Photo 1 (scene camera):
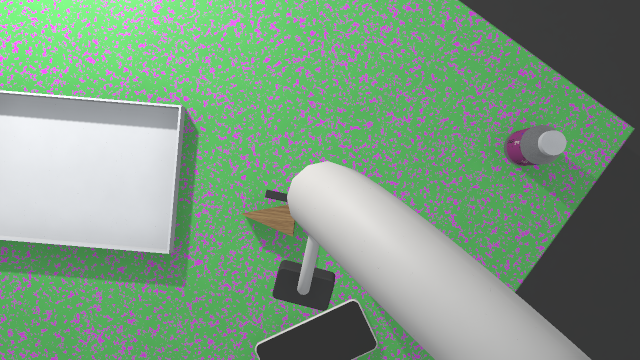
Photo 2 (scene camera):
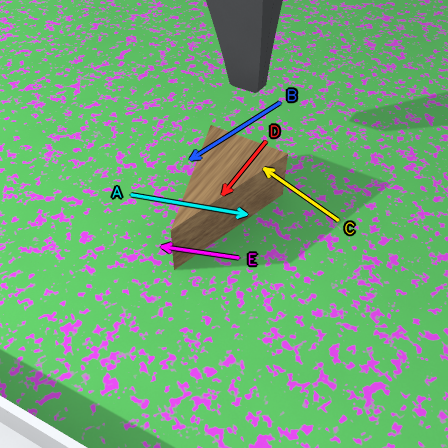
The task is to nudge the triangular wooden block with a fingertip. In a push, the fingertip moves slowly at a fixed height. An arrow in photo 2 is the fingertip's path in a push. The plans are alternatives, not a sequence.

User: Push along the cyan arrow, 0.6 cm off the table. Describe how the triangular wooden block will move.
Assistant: It slides, and turns counterclockwise by about 55° (seen from above).

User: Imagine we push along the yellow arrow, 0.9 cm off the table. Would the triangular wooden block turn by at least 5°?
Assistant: Yes.

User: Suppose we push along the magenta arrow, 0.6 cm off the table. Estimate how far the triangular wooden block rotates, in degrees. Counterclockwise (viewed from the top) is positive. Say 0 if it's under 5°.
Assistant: -30
